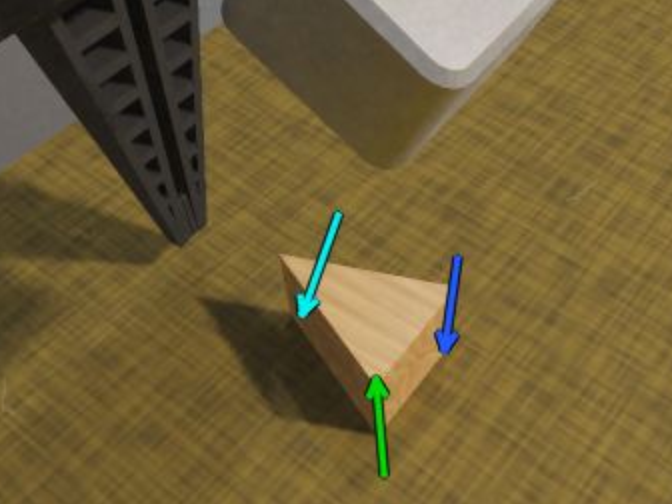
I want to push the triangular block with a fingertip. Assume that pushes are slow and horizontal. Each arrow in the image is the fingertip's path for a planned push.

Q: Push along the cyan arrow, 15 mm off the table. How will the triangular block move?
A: It slides, and turns counterclockwise by about 35° (seen from above).
